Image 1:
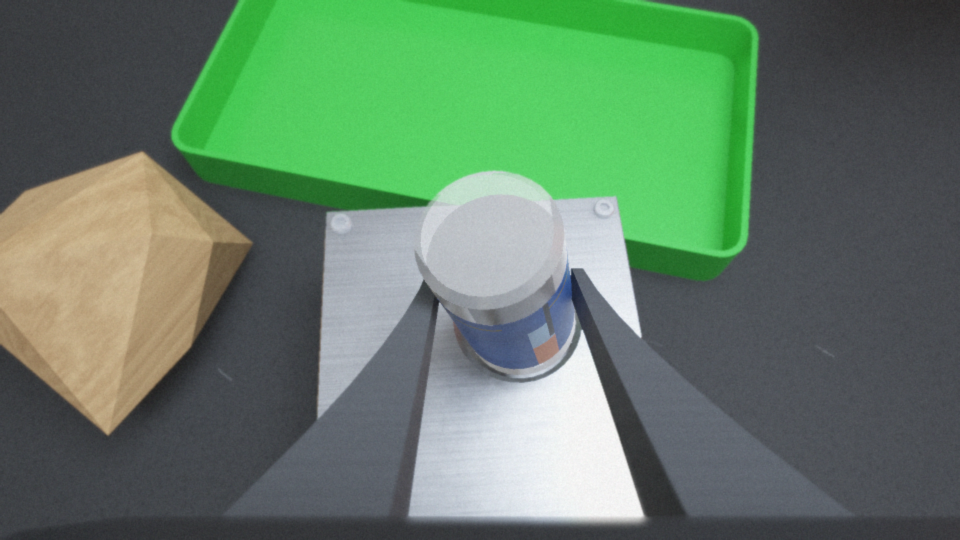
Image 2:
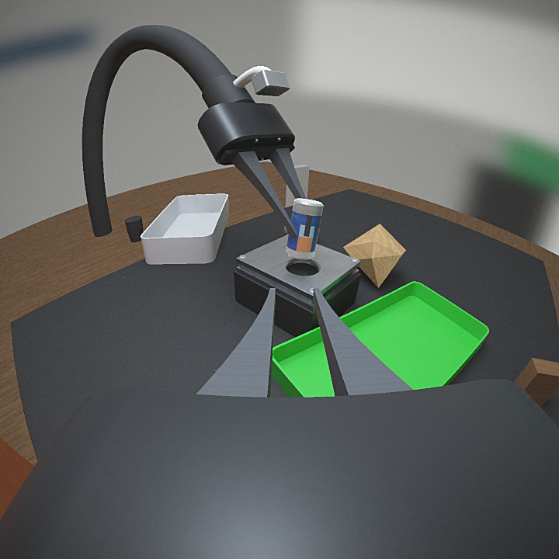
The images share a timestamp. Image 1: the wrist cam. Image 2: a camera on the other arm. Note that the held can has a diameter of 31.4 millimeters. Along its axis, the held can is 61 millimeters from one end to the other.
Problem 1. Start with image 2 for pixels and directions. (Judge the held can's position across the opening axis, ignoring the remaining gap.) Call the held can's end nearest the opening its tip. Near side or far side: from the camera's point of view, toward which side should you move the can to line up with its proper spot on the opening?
Near side
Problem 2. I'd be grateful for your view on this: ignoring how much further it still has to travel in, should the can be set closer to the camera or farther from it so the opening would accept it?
closer
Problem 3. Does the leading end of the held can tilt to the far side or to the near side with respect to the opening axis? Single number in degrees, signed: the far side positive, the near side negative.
-9
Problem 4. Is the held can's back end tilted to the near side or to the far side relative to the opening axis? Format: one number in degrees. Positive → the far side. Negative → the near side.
9
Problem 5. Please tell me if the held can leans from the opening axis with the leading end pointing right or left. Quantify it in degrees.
Left, 5 degrees
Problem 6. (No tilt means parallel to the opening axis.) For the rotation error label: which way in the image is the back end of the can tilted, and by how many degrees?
Right, 5°
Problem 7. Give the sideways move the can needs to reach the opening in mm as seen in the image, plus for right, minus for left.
+4.5 mm
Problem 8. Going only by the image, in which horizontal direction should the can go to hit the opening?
Rightward
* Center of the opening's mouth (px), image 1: (517,319)
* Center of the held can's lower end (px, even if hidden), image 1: (521,323)
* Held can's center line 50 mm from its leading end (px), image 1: (494,255)
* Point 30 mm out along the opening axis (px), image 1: (523,281)
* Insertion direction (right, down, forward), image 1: [0.00, 0.41, 0.91]
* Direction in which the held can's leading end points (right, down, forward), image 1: [0.18, 0.39, 0.91]
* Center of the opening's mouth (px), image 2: (302,266)
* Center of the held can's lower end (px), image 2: (299,255)
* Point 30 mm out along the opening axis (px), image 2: (304,242)
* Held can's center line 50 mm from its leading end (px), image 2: (307,211)
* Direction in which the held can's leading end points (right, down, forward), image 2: [-0.14, 0.89, 0.43]
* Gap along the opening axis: 12.0 mm
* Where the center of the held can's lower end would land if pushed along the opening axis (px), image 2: (298,264)
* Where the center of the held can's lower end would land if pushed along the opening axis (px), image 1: (518,336)
